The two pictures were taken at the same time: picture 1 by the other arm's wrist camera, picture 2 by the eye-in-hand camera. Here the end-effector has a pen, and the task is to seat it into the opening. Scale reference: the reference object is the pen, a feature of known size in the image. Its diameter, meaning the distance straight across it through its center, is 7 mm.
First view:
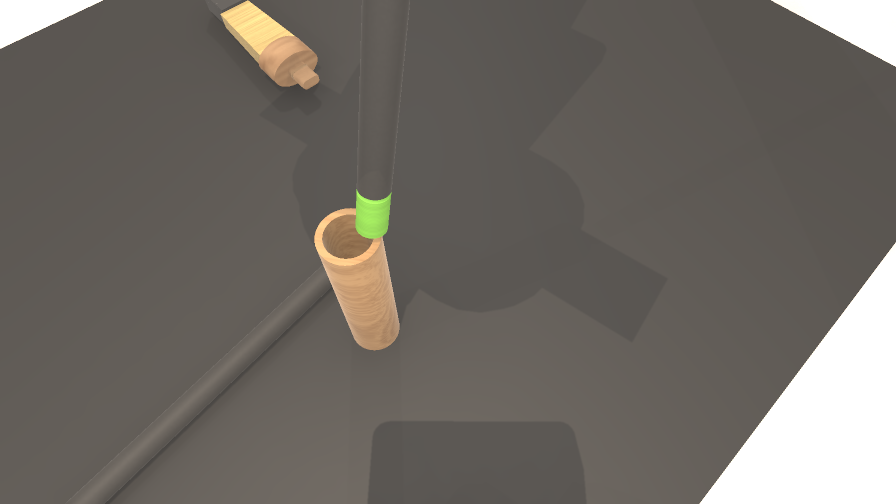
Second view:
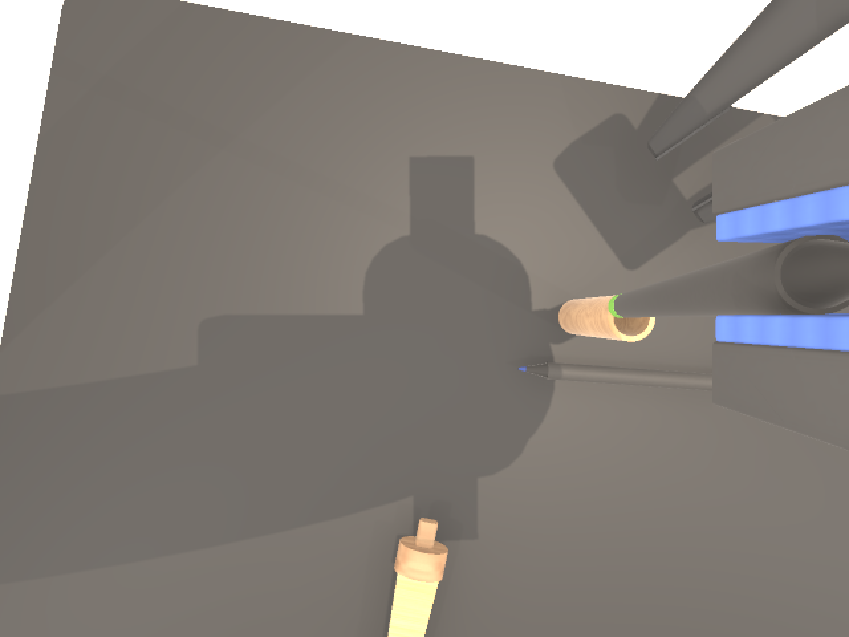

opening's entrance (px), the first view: (348, 236)
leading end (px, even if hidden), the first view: (371, 229)
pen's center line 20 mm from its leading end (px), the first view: (375, 160)
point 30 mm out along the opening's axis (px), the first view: (321, 147)
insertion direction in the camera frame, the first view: [-0.01, 0.48, 0.88]
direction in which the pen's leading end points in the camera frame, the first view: [-0.15, 0.63, 0.76]
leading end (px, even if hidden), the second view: (619, 306)
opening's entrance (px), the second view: (631, 317)
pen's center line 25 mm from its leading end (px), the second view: (634, 304)
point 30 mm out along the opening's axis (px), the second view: (681, 318)
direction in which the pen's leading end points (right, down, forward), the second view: [0.22, 0.00, 0.98]
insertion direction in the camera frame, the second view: [-0.01, -0.01, 1.00]
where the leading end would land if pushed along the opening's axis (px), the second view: (618, 306)
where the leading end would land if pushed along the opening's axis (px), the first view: (372, 231)
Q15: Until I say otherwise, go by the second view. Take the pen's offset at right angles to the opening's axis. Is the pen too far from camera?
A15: No
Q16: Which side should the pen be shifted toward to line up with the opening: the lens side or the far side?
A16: the far side
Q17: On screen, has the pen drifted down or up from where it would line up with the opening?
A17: Up
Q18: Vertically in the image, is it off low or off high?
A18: High
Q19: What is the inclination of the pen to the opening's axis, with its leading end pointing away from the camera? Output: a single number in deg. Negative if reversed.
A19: 13
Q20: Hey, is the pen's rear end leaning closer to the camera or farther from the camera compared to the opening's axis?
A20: closer
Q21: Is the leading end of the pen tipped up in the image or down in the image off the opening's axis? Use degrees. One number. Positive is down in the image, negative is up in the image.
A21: 1
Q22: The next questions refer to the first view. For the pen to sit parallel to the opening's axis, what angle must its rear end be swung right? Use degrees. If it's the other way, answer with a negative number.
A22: -11
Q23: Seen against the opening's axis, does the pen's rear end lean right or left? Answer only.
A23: right
